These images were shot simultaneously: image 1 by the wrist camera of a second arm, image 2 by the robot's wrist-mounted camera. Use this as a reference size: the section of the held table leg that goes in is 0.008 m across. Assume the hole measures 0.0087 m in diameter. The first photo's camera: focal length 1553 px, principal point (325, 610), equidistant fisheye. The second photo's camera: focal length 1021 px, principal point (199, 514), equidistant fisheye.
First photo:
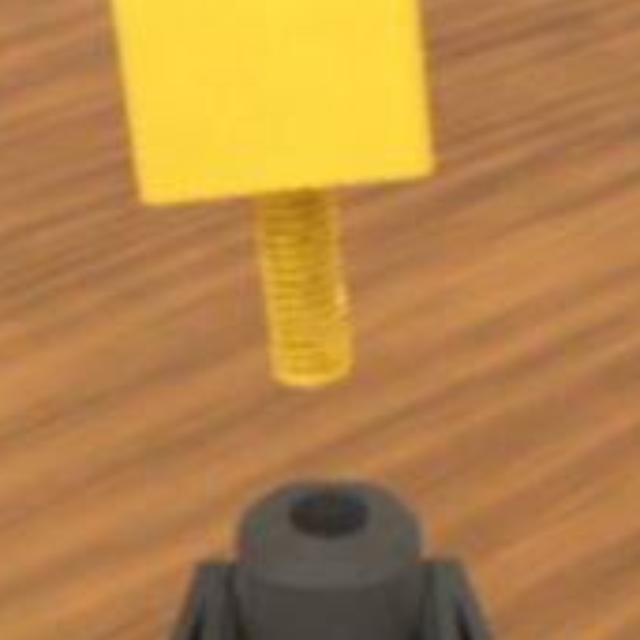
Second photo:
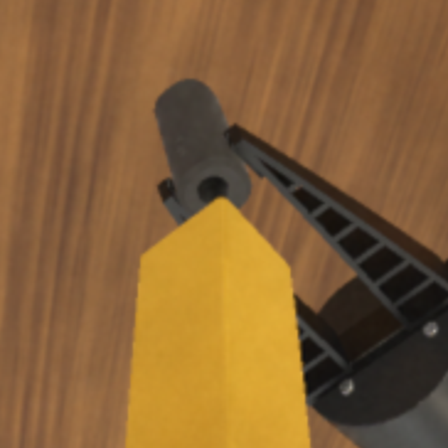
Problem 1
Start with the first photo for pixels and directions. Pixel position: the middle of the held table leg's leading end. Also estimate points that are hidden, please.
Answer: (313, 371)
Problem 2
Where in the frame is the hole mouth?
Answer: (329, 513)
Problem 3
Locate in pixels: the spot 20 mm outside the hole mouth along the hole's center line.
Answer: (326, 344)
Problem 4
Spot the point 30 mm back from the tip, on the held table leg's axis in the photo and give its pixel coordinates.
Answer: (279, 75)
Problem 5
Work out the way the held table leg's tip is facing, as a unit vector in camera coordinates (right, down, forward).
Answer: [0.10, 0.85, 0.52]
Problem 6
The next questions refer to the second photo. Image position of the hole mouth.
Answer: (213, 190)
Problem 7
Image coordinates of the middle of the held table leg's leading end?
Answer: (214, 219)
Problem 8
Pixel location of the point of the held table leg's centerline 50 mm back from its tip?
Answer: (216, 330)
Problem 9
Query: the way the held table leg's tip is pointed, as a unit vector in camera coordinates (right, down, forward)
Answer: [0.00, -0.70, 0.71]
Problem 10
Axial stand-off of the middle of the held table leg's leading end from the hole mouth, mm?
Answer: 16.1 mm
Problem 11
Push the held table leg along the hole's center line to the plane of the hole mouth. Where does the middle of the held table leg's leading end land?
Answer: (205, 189)
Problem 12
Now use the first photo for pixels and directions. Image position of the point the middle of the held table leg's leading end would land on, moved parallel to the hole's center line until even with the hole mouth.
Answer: (316, 504)
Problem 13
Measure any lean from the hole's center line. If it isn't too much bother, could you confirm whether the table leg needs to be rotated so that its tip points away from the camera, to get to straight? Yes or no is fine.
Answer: Yes
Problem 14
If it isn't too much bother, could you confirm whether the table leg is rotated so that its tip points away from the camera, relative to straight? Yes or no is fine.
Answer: No
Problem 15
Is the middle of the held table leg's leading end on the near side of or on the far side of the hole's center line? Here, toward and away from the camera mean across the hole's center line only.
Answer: far side
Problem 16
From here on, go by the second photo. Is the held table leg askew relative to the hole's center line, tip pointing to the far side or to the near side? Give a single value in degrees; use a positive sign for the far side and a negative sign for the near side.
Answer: 4
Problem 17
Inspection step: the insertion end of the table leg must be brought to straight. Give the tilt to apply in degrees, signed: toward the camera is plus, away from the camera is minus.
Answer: 4°
